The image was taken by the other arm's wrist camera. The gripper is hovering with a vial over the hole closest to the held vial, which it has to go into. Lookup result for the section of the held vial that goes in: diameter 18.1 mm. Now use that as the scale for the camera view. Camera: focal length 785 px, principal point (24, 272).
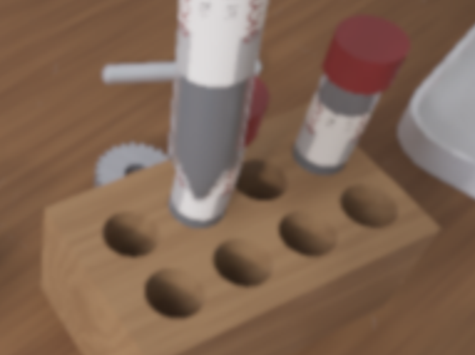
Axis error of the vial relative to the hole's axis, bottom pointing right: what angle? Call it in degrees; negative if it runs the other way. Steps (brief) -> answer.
Bottom at (199, 197)
50 mm back along its center line: (218, 41)
If it were straight, that would be at (241, 52)
The difference has a component of 25.7 px left
At about 4.53 px/mm, that's 25.7 / 4.53 = 5.7 mm
Its top leans asin(5.7 / 50) = 7° that way, so its bottom points right
Final answer: 7
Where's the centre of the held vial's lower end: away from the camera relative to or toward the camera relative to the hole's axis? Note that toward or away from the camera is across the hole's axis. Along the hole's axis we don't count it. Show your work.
Bottom at (199, 197), hole at (174, 293)
Gap along the axis ≈ 36.2 mm
Pushed straight in, it lands at (177, 271)
Its miss has a component of 21.2 px away from the camera
Scale that way ≈ 2.63 px/mm
Offset = 21.2 / 2.63 = 8.1 mm
Final answer: Away
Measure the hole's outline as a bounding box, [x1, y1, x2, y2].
[143, 267, 205, 319]
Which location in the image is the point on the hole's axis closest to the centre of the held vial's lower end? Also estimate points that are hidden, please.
(196, 219)
